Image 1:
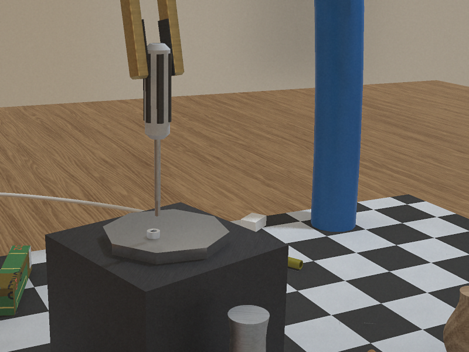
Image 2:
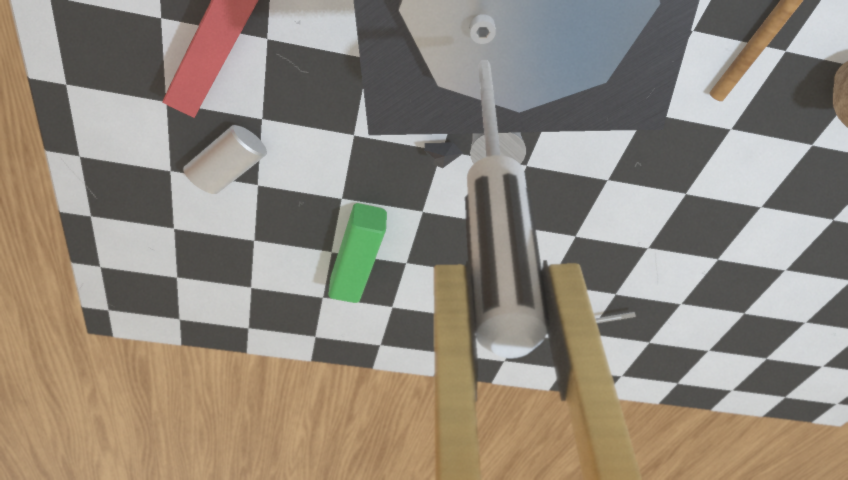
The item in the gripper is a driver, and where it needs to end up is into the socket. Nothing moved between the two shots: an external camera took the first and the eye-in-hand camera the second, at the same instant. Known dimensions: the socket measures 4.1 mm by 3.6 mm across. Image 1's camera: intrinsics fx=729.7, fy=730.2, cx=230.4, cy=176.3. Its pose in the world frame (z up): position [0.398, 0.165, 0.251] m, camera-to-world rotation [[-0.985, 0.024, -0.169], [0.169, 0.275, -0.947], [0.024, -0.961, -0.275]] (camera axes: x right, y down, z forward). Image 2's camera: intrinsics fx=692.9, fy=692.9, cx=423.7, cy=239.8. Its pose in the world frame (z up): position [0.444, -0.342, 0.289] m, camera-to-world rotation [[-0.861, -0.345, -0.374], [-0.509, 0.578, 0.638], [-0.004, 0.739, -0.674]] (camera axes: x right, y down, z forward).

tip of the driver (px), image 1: (157, 215)
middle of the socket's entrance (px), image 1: (153, 230)
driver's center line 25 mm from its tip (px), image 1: (157, 175)
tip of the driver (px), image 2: (484, 64)
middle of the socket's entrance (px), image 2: (482, 32)
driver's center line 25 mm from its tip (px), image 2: (489, 115)
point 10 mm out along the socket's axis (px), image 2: (484, 50)
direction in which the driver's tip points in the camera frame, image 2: [0.00, -0.74, 0.67]
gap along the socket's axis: 10.6 mm
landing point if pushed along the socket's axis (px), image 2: (482, 44)
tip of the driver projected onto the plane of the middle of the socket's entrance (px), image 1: (157, 232)
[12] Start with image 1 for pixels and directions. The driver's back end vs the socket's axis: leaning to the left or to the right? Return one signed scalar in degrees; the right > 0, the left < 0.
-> 0
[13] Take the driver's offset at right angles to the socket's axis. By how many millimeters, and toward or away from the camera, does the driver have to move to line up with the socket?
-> 3.5 mm away from the camera.
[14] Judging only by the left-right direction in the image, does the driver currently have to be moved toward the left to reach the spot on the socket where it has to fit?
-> Yes
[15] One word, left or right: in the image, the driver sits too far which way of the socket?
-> right
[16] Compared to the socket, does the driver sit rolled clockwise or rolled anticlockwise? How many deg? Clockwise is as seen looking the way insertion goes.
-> 1° clockwise
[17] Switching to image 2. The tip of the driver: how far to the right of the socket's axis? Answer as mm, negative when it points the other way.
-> -0.5
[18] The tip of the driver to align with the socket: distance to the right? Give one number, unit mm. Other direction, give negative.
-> 0.5
